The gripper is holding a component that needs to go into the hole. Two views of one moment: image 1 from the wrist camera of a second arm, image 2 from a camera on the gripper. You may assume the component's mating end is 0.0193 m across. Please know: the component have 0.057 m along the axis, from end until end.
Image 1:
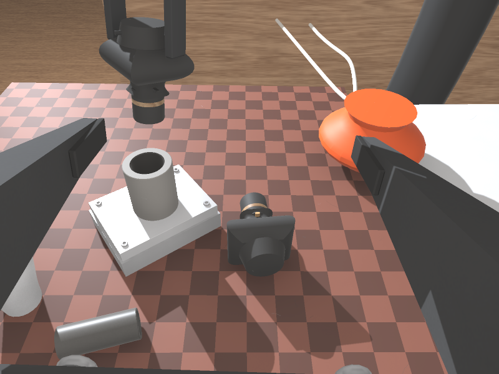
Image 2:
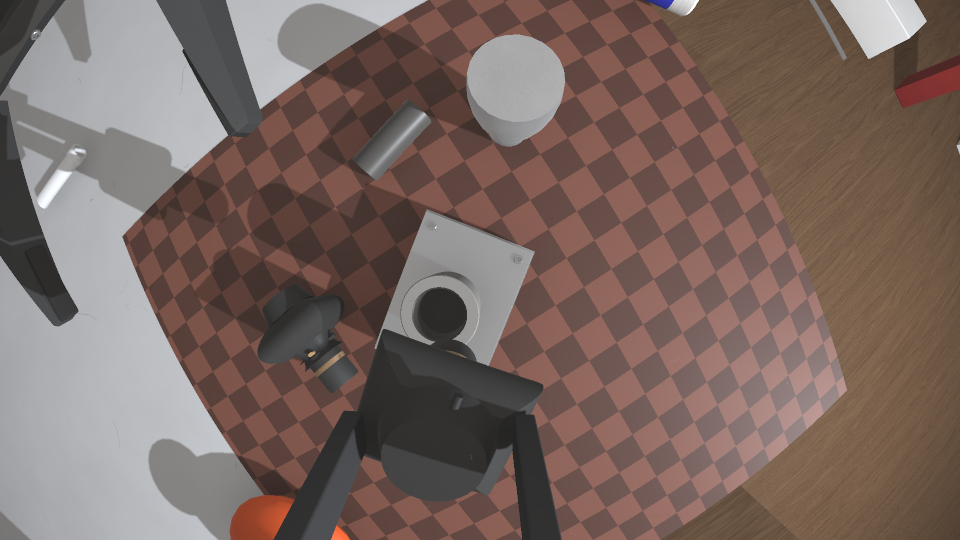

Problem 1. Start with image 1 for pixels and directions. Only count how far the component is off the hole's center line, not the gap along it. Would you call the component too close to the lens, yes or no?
No
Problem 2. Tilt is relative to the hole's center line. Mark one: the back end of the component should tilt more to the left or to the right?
left
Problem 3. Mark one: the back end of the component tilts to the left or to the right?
right
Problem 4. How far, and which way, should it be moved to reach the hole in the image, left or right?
7 mm left
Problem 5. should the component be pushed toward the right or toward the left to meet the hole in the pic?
toward the left
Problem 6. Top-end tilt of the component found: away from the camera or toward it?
The top end is tilted 7° away from the camera.
